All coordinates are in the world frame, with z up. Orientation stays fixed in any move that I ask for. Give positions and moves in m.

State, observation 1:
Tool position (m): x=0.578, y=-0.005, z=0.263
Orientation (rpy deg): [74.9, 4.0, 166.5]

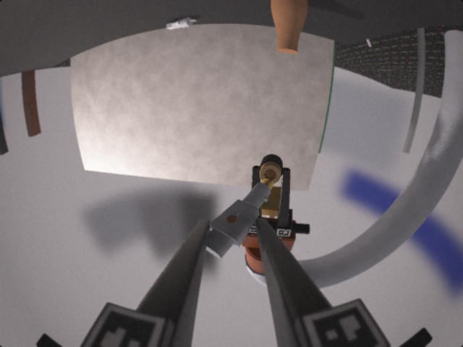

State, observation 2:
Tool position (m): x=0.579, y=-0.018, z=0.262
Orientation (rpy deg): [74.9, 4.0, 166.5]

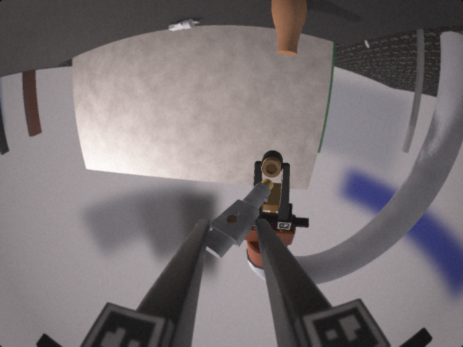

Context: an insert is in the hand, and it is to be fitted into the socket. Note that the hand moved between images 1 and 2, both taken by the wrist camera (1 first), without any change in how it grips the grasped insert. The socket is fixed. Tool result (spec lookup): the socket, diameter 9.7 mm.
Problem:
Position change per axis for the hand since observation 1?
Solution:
x=0.001, y=-0.013, z=-0.001
